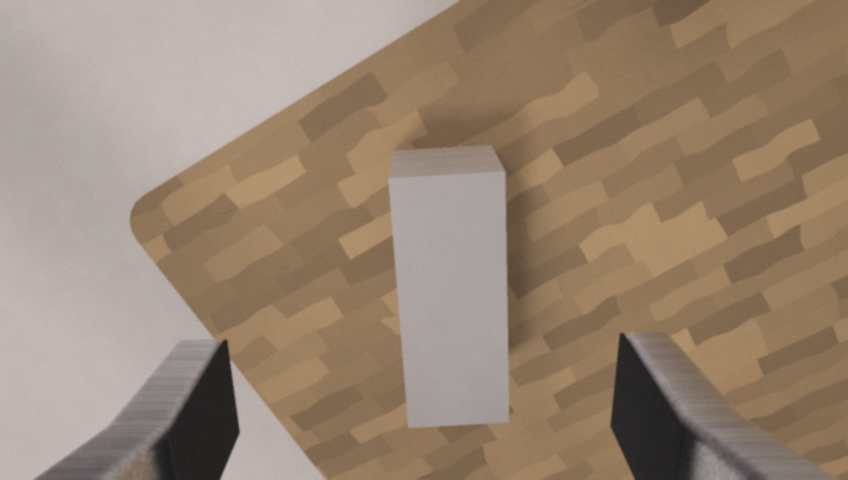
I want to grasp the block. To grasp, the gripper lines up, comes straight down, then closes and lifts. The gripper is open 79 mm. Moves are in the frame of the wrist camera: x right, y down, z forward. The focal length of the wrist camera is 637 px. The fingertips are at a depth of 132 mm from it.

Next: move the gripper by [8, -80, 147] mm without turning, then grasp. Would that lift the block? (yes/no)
no

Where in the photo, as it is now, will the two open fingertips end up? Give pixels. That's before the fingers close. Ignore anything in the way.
[352, 126] and [532, 123]

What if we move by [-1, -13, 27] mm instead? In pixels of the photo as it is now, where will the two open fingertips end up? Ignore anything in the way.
[264, 310] and [579, 305]

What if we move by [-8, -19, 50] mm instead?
[259, 279] and [535, 275]
